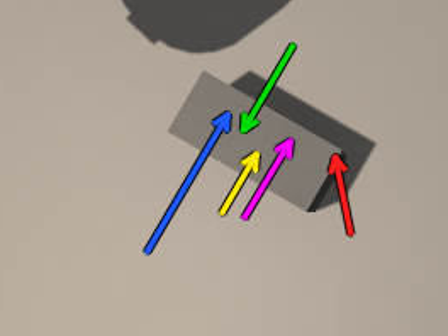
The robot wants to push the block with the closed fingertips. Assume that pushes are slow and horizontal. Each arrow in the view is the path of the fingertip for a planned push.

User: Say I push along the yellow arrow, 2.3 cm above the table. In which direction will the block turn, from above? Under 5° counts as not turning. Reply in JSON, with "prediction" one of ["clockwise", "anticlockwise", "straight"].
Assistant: {"prediction": "straight"}

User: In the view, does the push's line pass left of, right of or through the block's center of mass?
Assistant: Through it

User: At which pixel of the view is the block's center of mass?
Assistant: (262, 145)

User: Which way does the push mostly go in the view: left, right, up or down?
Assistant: up

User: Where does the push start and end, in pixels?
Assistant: From (222, 212) to (256, 154)
